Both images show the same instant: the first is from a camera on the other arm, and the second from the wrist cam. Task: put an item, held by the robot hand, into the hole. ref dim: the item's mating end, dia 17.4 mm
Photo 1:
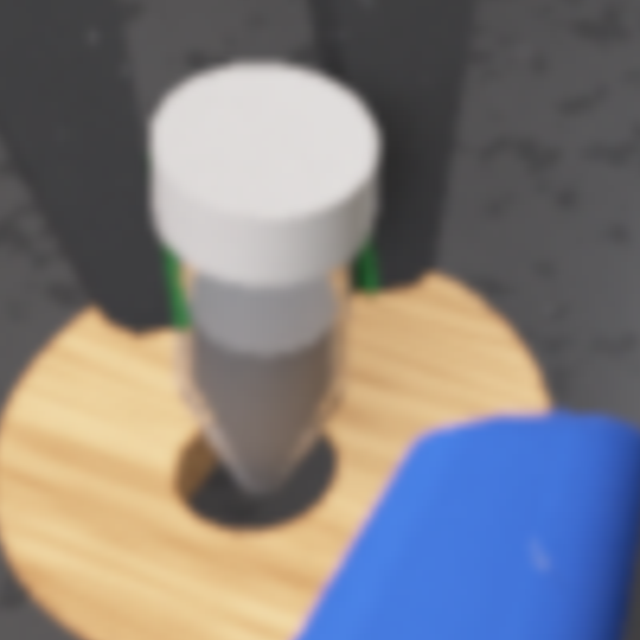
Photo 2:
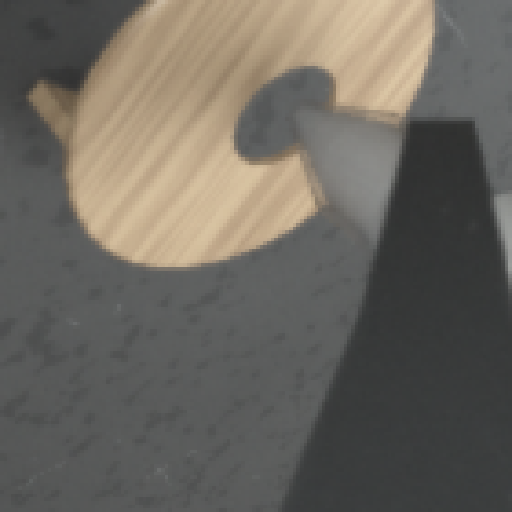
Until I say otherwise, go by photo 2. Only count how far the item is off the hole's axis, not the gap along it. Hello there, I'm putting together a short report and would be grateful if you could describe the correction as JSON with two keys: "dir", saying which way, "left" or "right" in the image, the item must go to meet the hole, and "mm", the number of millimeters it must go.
{"dir": "left", "mm": 2}

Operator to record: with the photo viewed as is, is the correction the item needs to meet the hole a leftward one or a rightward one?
Leftward

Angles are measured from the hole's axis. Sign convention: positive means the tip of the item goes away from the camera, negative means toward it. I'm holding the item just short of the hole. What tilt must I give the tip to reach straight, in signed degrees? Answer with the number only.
-7

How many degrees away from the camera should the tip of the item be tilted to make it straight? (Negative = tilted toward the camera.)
-7°

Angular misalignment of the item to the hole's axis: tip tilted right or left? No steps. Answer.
left

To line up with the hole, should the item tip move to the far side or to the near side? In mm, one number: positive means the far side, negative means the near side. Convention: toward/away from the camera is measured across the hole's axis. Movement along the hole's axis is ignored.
-1
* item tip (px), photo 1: [261, 478]
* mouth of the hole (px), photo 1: [255, 468]
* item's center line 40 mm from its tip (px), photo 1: [264, 205]
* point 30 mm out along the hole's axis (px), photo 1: [212, 277]
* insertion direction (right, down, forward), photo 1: [-0.01, 0.59, 0.81]
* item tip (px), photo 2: [299, 112]
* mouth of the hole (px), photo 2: [286, 116]
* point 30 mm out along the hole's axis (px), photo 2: [414, 250]
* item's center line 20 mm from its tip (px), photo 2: [383, 183]
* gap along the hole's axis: 0 mm
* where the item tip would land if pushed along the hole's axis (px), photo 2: [297, 110]
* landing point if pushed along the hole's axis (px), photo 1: [262, 481]

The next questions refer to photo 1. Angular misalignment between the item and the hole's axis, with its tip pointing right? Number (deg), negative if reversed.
-9

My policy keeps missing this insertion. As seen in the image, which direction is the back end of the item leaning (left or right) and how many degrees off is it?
Right, 9 degrees
